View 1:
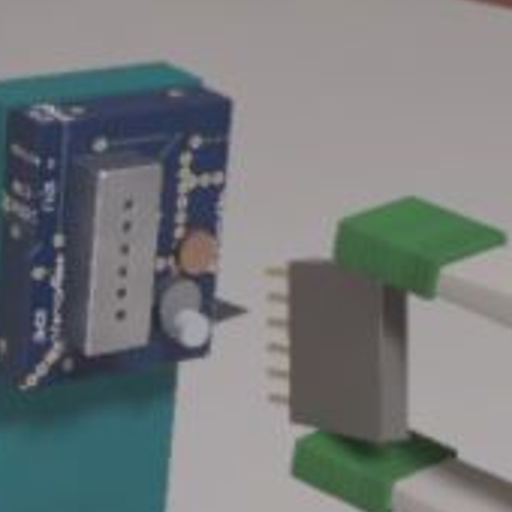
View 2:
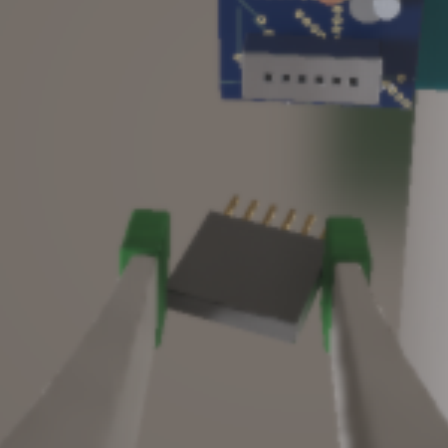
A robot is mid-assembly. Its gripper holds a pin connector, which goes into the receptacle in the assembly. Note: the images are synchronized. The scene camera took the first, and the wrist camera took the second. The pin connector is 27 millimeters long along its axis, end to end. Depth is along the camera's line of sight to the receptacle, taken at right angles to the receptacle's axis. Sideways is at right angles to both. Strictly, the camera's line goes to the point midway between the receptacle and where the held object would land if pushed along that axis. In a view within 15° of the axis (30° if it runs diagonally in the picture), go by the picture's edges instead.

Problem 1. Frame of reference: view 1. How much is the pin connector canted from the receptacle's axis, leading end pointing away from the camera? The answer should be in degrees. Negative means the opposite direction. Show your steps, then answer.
Leading end at (269,335)
20 mm back along its center line: (359,350)
If it were straight, that would be at (359,386)
The difference has a component of 15.0 px nearer to the camera
At about 5.49 px/mm, that's 15.0 / 5.49 = 2.7 mm
Its rear end leans asin(2.7 / 20) = 8° that way, so its leading end points further from the camera
So: +8
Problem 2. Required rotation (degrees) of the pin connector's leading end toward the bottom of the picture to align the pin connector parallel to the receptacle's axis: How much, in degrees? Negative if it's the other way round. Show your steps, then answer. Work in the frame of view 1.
Leading end at (269,335)
20 mm back along its center line: (359,350)
If it were straight, that would be at (359,386)
The difference has a component of 30.9 px toward the top of the picture
At about 7.7 px/mm, that's 30.9 / 7.7 = 4.0 mm
Its rear end leans asin(4.0 / 20) = 12° that way, so its leading end points toward the bottom of the picture
So: -12
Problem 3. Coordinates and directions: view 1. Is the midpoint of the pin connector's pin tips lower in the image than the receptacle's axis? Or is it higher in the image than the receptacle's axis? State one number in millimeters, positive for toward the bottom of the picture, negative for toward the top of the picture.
-1.1
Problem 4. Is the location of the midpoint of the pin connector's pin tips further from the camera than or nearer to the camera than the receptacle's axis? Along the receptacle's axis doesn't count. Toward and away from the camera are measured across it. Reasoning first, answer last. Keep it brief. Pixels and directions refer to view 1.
View 1: leading end at (269,335), receptacle at (125,261)
View 2: leading end at (283,209), receptacle at (310,79)
Let g be the gap along the axis, d the offset away from view 1's camera, and s the offset downward in view 1
s ≈ -1.1 mm
In view 1 it looks 22.1 mm out along the axis: 0.63 g + 0.77 d = 22.1
In view 2 it looks 23.1 mm out along the axis: 0.53 g - 0.74 d + 0.41 s = 23.1
Solving: g = 39.4 mm, d = -3.6 mm
So: Nearer
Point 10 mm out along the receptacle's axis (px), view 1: (163,282)
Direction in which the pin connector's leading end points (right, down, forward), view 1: [-0.47, -0.15, 0.87]
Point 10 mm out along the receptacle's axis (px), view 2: (308,106)
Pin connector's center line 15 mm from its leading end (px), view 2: (255,264)
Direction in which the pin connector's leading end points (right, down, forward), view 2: [0.30, -0.56, 0.77]
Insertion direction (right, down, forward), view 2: [0.06, -0.59, 0.81]
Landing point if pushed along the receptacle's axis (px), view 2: (297,89)
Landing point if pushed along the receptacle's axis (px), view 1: (112,245)
